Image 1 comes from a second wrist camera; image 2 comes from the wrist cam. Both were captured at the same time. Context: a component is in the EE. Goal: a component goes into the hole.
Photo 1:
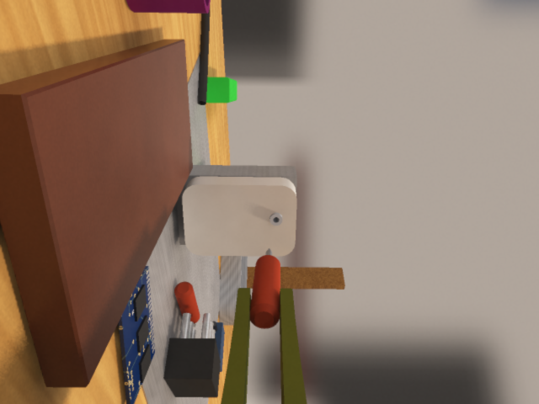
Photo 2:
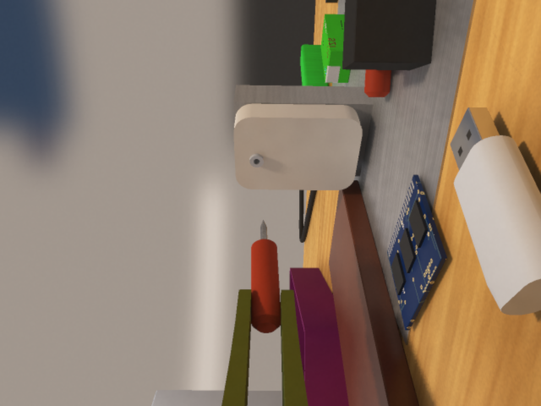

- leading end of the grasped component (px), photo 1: (269, 248)
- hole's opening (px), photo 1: (276, 220)
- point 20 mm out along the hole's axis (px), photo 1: (276, 236)
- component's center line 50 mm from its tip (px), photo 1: (264, 313)
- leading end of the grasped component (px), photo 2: (263, 220)
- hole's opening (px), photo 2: (256, 161)
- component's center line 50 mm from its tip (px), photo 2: (266, 319)
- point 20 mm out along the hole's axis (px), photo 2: (255, 186)
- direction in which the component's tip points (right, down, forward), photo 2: [-0.03, -0.67, 0.74]
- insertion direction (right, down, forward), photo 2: [0.00, -0.65, 0.76]
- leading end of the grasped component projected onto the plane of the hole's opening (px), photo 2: (264, 167)
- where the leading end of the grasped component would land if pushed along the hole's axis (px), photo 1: (269, 213)
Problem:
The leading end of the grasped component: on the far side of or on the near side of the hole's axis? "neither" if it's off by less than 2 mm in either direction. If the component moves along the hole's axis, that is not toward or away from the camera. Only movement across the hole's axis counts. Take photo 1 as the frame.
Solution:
near side
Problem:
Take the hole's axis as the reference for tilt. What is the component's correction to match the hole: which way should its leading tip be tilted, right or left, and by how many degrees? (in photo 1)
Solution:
Left, 2 degrees
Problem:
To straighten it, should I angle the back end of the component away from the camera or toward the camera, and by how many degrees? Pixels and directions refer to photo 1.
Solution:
Away from the camera, 2 degrees
